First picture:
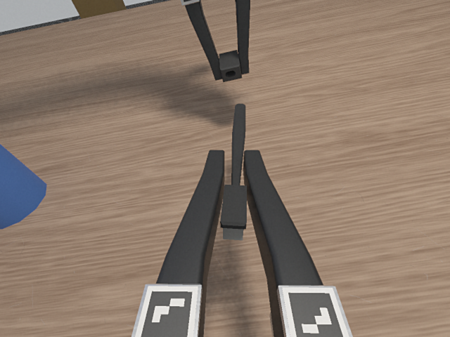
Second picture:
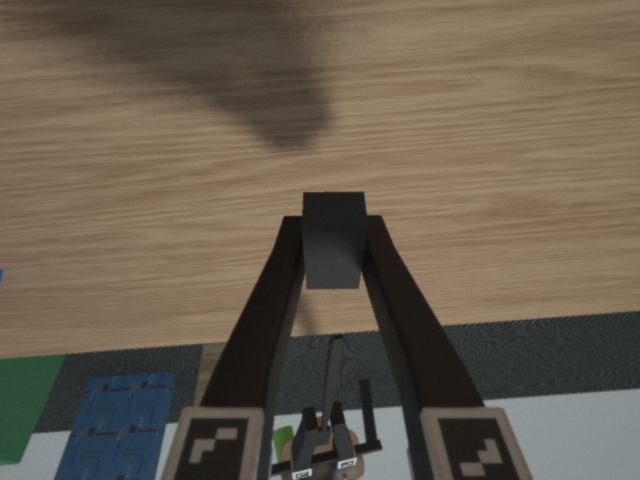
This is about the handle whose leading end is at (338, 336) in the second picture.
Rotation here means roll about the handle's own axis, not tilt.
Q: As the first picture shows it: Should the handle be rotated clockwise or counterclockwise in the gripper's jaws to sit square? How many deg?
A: Counterclockwise, 0.4 deg

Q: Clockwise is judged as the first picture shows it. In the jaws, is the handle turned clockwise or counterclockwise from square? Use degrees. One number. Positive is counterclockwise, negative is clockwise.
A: -0.4

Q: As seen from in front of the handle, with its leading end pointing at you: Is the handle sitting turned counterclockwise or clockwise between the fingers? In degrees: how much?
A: Counterclockwise, 0.4 deg

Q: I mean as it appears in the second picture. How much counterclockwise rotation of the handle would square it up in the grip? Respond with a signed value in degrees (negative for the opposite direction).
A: -0.4
